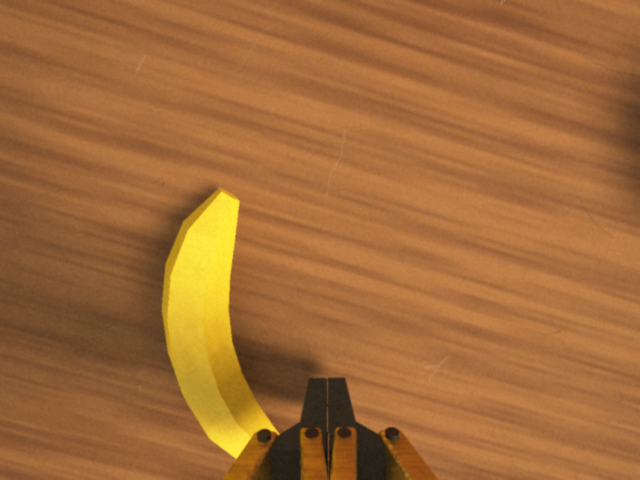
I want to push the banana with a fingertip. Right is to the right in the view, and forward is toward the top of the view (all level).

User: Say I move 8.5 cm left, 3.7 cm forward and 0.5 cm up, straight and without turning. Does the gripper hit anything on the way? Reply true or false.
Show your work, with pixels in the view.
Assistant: Path of the gripper's tip: [327, 402] to [110, 324]
Height above the table: 1.3 cm to 1.8 cm
After 2.7 cm, a finger hits the banana at [250, 405].
Answer: true
